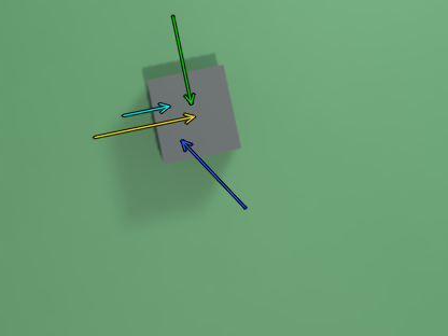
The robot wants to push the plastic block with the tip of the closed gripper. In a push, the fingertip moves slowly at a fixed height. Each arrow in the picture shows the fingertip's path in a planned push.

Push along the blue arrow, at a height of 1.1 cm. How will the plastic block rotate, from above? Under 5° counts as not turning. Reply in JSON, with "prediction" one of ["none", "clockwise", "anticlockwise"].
{"prediction": "clockwise"}
